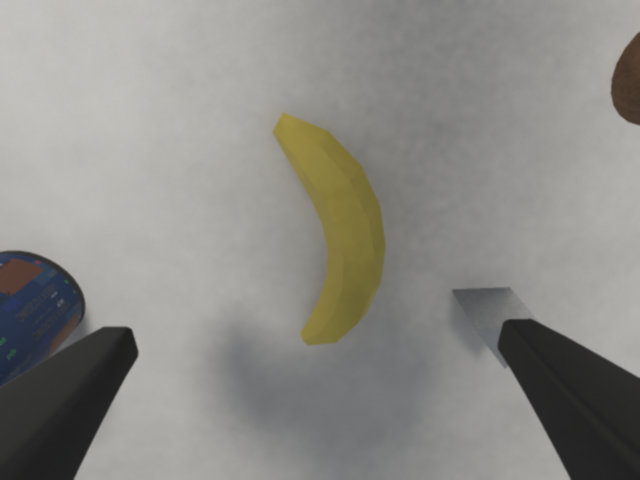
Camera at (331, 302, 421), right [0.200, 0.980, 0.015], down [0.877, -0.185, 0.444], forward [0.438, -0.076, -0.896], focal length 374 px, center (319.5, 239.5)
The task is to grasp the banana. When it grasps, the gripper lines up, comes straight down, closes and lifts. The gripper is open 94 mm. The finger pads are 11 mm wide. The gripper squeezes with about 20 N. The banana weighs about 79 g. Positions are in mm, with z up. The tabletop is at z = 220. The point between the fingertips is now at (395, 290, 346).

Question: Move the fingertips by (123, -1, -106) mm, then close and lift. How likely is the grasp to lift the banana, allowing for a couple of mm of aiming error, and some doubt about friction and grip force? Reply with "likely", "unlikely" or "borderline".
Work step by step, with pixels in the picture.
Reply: Open fingertips: (280, 373) and (424, 370)
Their height above the table: 21 mm
Way in: clear.
Between the pads: nothing. They close 19 mm to the side of it.
Answer: unlikely

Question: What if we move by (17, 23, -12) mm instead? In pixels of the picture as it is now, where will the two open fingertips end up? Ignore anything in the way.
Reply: (246, 342) and (558, 336)

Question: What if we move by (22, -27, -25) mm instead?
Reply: (119, 352) and (389, 347)

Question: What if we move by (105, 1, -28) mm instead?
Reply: (262, 475) and (471, 471)

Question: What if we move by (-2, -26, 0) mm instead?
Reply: (39, 351) and (400, 344)

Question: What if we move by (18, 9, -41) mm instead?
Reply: (225, 296) and (475, 292)

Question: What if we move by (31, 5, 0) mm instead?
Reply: (195, 417) and (516, 411)

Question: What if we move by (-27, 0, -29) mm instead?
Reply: (139, 202) and (457, 197)
